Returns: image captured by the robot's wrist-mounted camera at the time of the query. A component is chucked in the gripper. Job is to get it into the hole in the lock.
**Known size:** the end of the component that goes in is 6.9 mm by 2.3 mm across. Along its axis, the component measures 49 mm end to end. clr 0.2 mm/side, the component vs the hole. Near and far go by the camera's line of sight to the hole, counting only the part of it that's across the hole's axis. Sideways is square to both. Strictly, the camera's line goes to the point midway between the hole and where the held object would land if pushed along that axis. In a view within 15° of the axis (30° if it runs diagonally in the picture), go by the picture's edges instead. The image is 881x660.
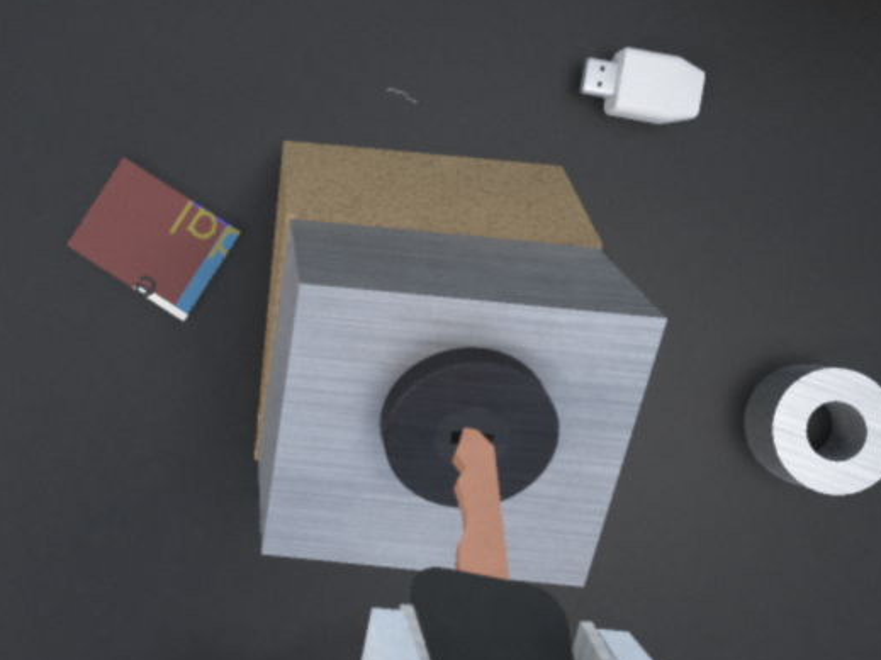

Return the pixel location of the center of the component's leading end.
(468, 433)

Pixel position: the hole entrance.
(471, 438)

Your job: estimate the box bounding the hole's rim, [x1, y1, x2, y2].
[449, 430, 493, 447]

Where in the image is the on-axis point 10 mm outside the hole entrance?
(485, 473)

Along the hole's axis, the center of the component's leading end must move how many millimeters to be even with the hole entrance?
6.6 mm

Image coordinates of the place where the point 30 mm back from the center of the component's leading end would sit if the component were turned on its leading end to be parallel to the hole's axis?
(520, 557)

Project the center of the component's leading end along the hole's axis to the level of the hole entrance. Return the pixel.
(460, 412)

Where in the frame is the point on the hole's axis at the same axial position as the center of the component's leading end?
(480, 461)

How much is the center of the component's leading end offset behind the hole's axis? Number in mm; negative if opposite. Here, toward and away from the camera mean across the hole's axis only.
-5.9

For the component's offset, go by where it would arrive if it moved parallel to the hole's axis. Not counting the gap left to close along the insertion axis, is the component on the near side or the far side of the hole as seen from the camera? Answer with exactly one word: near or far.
near

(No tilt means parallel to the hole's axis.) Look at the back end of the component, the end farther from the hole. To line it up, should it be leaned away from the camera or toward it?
Toward it

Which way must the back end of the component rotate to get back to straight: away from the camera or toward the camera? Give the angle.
Toward the camera, 9.6°

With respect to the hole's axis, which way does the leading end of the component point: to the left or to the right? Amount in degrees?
Right, 12.6 degrees
